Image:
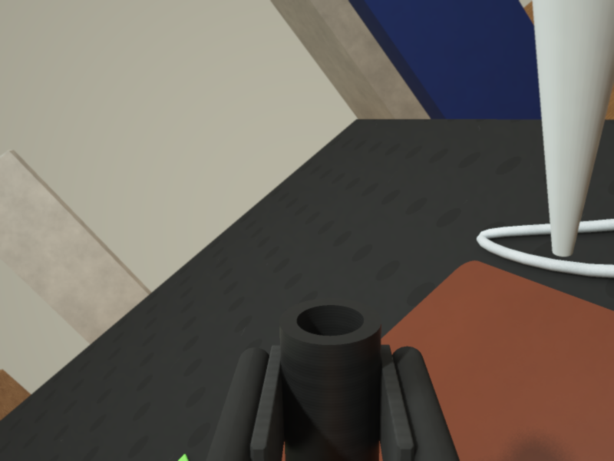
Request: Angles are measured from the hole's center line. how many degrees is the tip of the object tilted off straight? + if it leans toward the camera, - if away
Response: -7°

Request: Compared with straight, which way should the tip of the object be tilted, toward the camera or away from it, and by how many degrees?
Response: Toward the camera, 7°

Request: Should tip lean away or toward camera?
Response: toward

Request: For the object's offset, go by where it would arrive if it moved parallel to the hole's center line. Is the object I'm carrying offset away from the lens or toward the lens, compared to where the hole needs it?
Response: It's offset toward the lens.

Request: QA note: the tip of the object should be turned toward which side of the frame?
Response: Left

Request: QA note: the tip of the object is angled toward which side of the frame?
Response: Right

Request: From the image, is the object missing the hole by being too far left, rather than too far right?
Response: No
